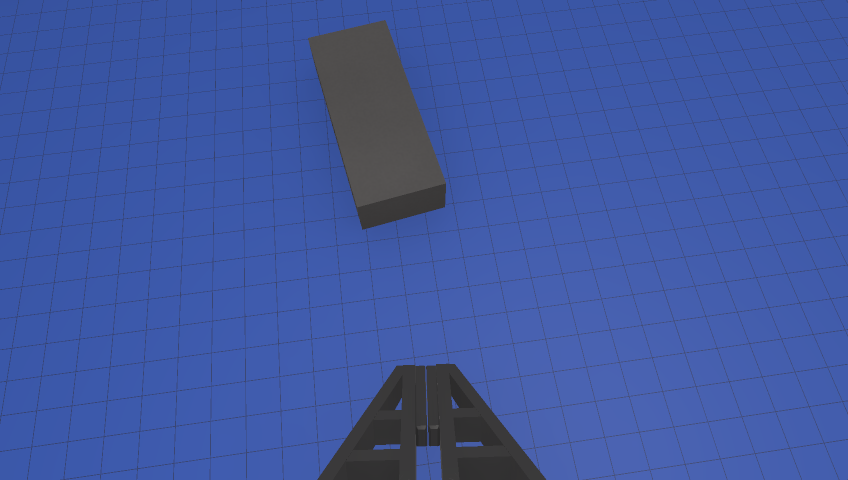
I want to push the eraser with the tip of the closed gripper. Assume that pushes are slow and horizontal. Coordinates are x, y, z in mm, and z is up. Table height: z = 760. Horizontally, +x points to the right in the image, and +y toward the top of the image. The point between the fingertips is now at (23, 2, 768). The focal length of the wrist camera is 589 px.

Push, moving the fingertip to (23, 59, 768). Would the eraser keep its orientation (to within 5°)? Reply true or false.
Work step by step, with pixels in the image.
The push goes from (425, 373) to (424, 160).
In the image, it goes mostly up.
The center of mass is at (374, 120). Projected to the push's height, it's at (373, 116).
The push's line passes right of the center of mass.
Pushing up, right of the center of mass, turns it counterclockwise.
Answer: false

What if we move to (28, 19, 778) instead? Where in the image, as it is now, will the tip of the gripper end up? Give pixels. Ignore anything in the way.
(446, 288)

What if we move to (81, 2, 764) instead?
(670, 377)

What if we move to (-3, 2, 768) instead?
(311, 374)
